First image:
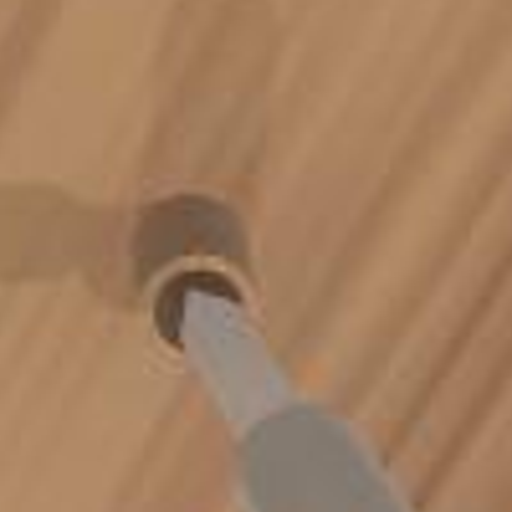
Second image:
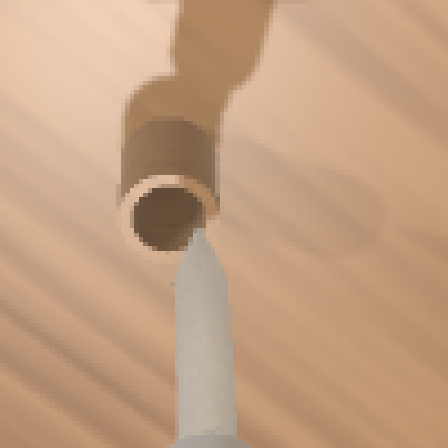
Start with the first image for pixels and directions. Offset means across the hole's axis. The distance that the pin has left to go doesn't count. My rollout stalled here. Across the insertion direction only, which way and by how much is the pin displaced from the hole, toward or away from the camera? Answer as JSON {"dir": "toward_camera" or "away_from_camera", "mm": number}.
{"dir": "toward_camera", "mm": 3.0}
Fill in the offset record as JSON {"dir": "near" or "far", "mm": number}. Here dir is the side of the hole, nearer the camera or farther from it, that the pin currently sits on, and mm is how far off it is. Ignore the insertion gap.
{"dir": "near", "mm": 3.0}
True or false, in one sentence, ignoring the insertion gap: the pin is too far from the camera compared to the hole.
False, it is not too far from the camera.
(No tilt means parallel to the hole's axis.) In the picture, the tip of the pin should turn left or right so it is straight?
right
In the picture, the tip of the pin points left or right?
left
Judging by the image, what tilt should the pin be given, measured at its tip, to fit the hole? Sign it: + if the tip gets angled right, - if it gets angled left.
10°
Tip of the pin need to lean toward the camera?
Yes
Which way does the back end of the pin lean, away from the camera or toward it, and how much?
Toward the camera, 2 degrees.
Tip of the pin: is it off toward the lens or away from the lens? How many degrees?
Away from the lens, 2°
